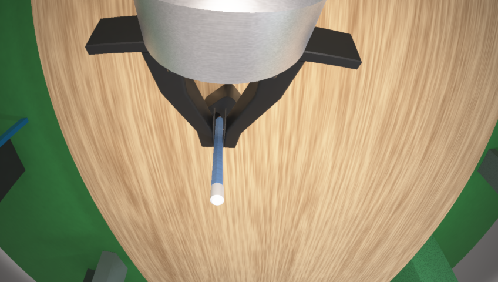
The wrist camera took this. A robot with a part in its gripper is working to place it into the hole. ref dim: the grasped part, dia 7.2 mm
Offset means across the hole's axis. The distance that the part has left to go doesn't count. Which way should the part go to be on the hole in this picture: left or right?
left
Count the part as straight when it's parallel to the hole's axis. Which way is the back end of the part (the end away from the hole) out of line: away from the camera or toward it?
Toward it
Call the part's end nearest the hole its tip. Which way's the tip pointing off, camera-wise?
Away from the camera.
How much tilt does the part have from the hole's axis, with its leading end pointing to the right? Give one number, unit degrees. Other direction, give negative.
-2
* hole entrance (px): (216, 116)
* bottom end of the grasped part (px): (219, 116)
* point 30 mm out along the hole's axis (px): (213, 131)
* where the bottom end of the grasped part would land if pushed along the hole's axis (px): (219, 116)
